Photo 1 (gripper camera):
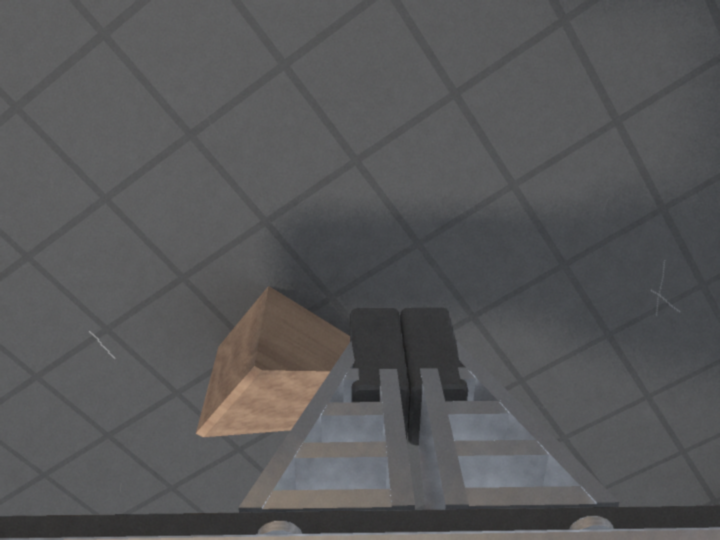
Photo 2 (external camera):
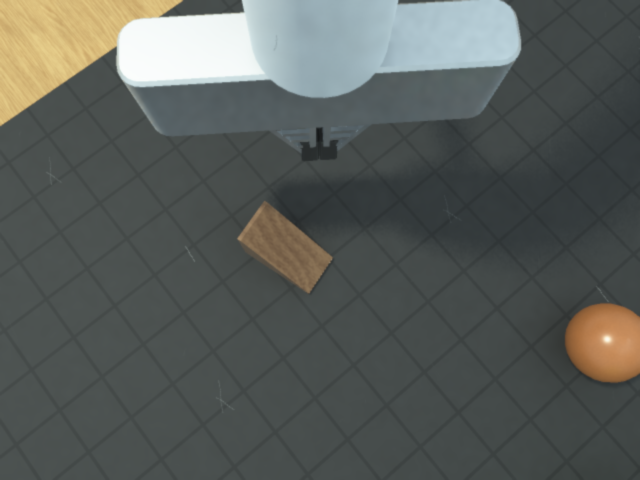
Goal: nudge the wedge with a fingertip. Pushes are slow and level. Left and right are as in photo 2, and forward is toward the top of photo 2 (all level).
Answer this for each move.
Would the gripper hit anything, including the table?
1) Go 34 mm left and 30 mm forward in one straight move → No.
